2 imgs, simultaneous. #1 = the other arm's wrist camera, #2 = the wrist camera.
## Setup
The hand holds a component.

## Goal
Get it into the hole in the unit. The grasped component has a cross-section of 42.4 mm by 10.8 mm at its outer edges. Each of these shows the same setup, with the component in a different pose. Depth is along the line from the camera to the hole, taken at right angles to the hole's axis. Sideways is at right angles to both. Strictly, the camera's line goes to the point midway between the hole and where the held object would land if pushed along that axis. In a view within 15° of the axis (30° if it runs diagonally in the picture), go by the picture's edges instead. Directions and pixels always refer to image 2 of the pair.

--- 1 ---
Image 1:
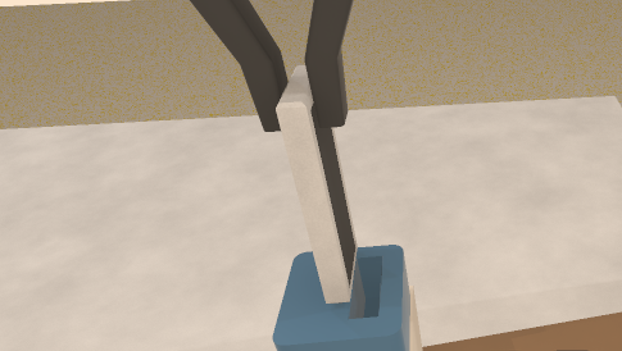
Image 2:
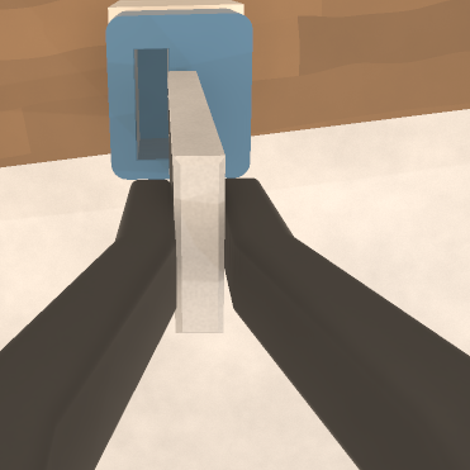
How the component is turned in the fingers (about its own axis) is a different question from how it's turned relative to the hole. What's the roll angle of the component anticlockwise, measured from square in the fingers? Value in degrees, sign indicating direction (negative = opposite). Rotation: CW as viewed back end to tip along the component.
0

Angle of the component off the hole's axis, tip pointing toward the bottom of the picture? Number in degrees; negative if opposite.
-1

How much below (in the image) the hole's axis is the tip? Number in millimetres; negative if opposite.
6.7

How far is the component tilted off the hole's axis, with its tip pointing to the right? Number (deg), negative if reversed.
1
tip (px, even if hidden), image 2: (182, 123)
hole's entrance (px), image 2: (152, 105)

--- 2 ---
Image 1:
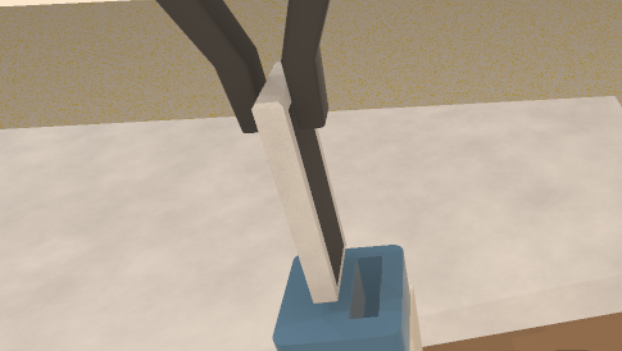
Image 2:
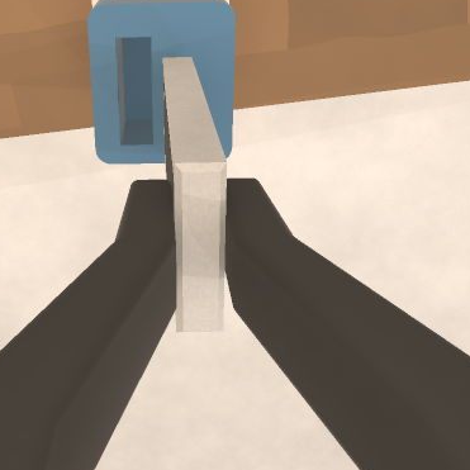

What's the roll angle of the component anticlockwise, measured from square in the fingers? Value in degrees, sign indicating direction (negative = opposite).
0

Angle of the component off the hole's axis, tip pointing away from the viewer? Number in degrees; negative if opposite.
1

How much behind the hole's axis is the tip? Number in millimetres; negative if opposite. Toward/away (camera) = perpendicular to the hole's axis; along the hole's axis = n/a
5.3

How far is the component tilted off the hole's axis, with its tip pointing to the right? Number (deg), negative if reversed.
-1
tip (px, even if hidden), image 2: (177, 109)
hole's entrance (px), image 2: (135, 93)

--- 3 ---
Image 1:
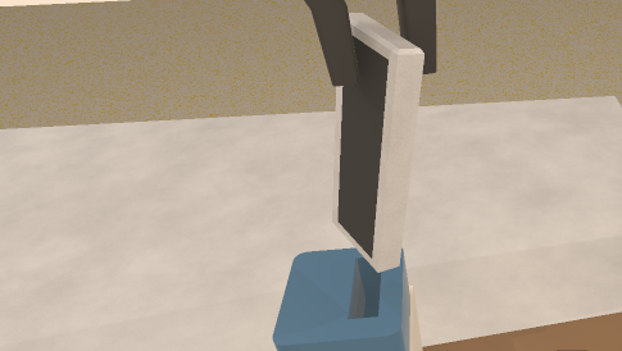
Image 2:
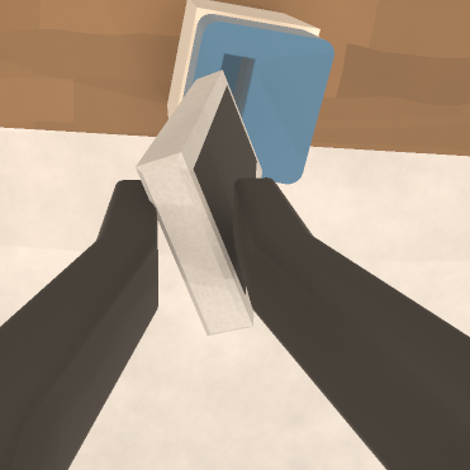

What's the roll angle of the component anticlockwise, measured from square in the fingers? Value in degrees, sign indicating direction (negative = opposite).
22

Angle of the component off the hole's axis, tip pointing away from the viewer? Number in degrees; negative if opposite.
6

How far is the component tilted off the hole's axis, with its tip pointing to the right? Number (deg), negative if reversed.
11
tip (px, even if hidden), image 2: (229, 124)
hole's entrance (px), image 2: (228, 107)
